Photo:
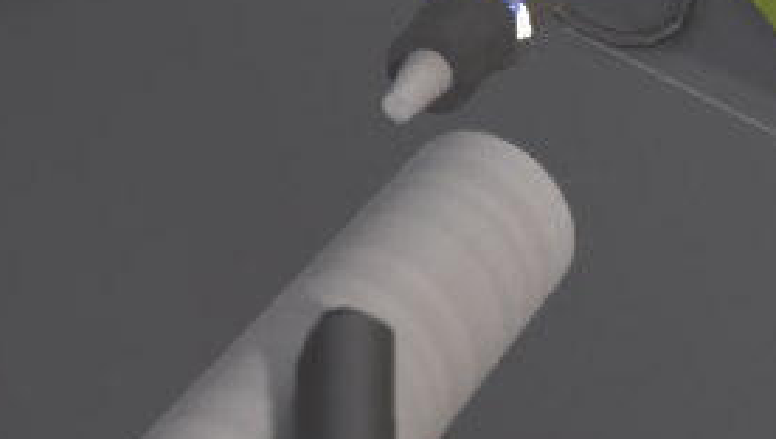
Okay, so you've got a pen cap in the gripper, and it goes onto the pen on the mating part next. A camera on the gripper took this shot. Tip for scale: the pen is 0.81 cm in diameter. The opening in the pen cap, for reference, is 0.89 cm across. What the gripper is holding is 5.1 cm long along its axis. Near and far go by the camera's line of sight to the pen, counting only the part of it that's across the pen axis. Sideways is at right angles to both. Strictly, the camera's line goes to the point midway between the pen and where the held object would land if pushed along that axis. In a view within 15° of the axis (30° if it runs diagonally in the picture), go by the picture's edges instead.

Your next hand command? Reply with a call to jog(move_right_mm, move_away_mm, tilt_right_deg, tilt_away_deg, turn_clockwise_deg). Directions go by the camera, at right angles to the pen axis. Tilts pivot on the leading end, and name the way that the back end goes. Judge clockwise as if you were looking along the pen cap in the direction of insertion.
jog(-9.8, 7.5, 3, 0, 0)
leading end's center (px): (490, 213)
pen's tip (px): (397, 108)
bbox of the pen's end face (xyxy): [383, 93, 412, 122]
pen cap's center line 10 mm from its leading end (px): (423, 291)
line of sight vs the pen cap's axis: 41 degrees
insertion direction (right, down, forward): [0.45, -0.33, 0.83]
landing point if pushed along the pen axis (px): (548, 131)
